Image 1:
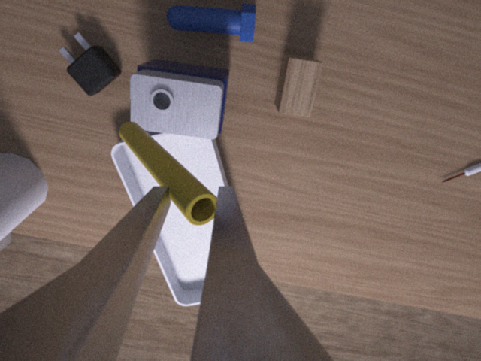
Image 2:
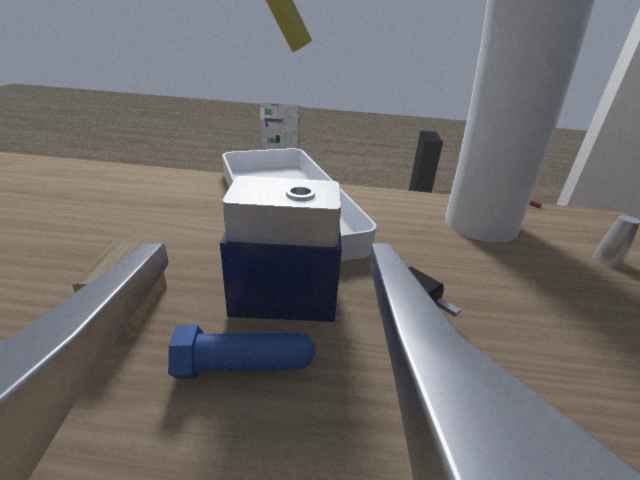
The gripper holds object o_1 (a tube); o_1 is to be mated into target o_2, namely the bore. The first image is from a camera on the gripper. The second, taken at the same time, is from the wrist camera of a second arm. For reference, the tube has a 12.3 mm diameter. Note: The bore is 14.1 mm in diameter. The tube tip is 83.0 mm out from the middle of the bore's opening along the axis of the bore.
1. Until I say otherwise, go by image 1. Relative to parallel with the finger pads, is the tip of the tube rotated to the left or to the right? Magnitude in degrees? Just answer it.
31° left
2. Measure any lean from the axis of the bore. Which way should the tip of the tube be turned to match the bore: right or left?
Right
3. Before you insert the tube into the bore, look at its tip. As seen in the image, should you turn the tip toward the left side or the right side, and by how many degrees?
The right side, 31 degrees
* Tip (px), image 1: (130, 132)
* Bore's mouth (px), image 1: (161, 101)
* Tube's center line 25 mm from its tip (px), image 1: (143, 145)
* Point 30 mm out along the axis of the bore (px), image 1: (152, 109)
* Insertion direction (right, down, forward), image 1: [0.00, -0.44, 0.90]
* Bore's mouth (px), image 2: (300, 190)
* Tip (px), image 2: (302, 46)
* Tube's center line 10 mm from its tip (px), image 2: (292, 27)
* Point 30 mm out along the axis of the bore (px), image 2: (302, 145)
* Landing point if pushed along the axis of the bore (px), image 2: (298, 190)
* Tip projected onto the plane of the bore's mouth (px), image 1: (163, 101)
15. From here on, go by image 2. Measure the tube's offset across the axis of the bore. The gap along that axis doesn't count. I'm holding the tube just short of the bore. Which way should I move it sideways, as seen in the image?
Right.
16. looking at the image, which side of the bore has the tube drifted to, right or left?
left
